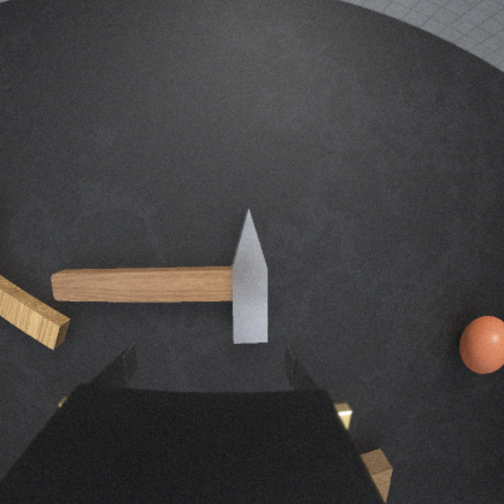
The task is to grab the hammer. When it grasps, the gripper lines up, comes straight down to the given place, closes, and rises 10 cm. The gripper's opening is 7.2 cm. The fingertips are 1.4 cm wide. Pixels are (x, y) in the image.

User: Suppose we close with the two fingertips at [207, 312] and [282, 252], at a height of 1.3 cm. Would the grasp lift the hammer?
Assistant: Yes.
